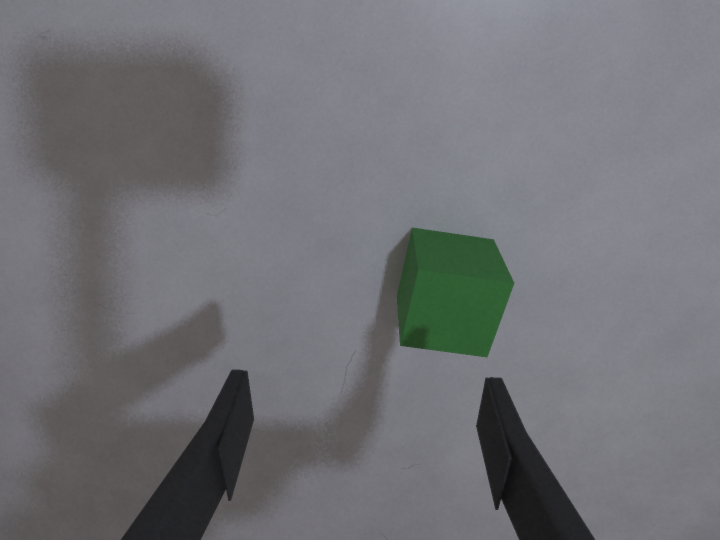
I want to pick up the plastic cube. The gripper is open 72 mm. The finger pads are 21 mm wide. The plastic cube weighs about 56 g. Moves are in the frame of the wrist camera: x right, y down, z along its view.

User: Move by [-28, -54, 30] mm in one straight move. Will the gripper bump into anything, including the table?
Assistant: No.
